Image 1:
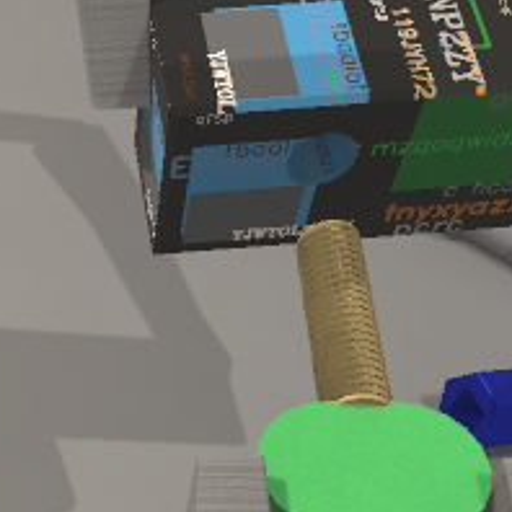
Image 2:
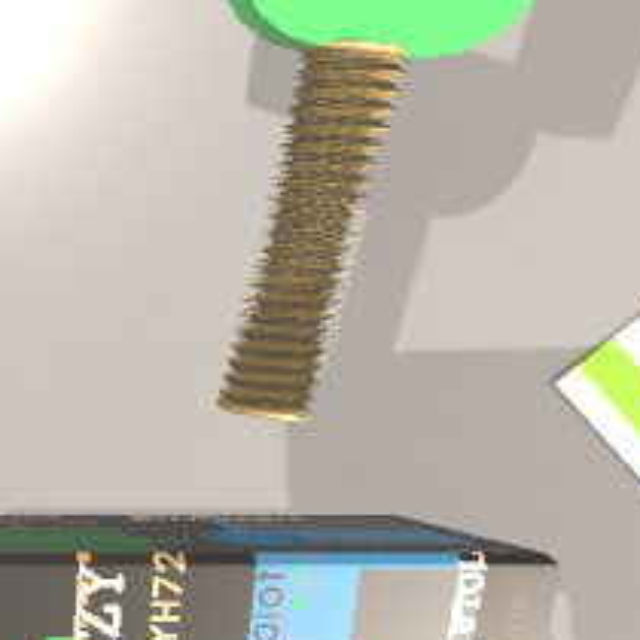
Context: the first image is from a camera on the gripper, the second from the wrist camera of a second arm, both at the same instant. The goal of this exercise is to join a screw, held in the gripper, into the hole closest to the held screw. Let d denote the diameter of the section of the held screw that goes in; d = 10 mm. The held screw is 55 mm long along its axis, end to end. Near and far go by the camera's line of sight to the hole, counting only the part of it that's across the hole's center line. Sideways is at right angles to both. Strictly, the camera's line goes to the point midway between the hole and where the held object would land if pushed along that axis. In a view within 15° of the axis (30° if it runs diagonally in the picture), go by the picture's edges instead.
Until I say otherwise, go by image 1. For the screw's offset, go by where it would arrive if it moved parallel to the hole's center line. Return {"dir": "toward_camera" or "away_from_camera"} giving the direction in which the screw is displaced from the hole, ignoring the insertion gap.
{"dir": "away_from_camera"}

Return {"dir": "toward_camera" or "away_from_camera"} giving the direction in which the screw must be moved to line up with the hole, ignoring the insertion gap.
{"dir": "toward_camera"}

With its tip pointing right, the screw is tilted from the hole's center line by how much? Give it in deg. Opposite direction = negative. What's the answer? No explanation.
3.0

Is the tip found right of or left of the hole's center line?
Left

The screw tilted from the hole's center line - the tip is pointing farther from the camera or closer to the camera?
Farther

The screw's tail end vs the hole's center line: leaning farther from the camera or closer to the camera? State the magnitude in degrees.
8.5° closer

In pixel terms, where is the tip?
[327, 242]

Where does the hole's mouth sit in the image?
[321, 159]

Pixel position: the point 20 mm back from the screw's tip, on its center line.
[344, 339]

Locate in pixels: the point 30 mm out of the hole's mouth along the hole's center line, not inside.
[362, 315]

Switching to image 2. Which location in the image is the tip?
[261, 412]

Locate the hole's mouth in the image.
[259, 537]

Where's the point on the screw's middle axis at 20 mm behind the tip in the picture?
[314, 211]

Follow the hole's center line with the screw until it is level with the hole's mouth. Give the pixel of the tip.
[248, 531]

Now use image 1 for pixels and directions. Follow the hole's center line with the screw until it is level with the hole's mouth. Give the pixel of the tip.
[311, 180]
